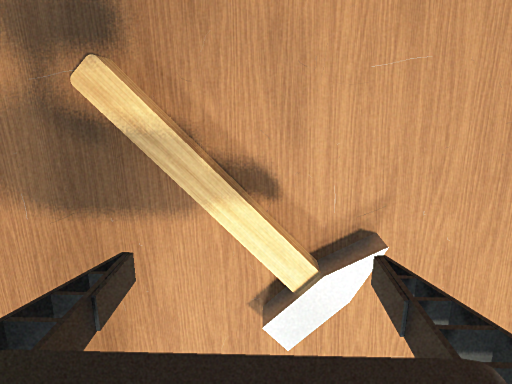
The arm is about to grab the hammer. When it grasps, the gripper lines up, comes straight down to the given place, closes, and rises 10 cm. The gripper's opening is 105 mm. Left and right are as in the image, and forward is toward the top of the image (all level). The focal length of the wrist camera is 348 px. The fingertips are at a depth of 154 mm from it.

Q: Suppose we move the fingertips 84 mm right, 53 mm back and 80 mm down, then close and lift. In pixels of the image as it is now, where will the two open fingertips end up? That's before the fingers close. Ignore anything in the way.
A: (301, 284) and (453, 286)

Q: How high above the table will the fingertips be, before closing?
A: 12 mm

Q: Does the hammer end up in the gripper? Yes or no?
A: No

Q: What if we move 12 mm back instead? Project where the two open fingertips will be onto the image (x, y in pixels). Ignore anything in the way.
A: (137, 289) and (369, 293)

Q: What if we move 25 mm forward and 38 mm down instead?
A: (156, 189) and (354, 191)

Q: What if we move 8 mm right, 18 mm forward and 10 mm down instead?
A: (156, 221) and (386, 224)

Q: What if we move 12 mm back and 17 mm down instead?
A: (149, 271) and (359, 274)
